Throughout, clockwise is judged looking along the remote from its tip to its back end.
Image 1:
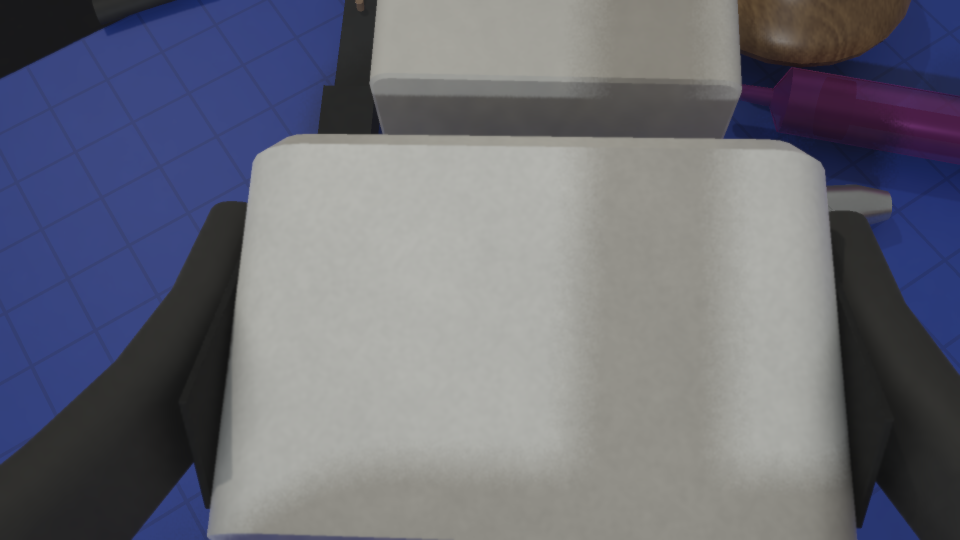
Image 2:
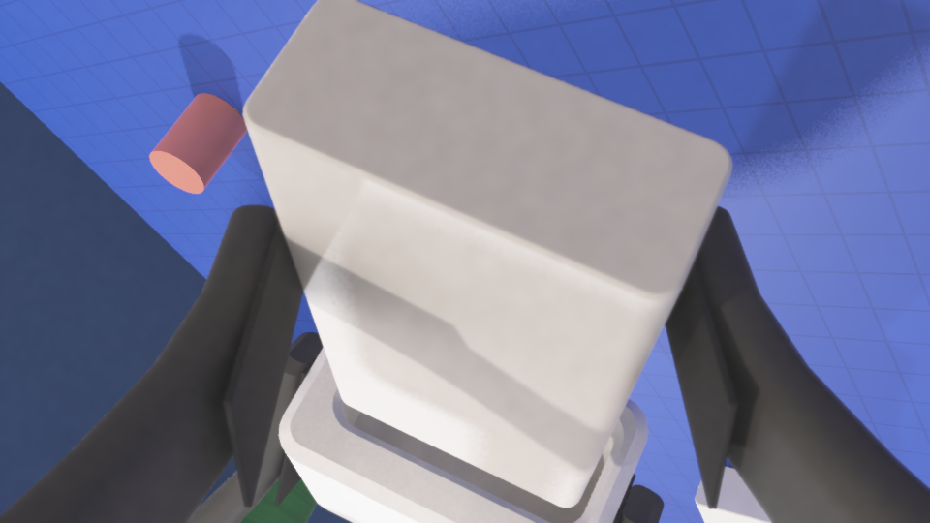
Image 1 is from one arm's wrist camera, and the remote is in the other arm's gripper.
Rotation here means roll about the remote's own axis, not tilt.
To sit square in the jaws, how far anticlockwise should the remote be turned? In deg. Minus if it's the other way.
-25
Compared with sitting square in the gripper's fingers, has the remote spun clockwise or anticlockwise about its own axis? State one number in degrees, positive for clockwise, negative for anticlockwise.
-25
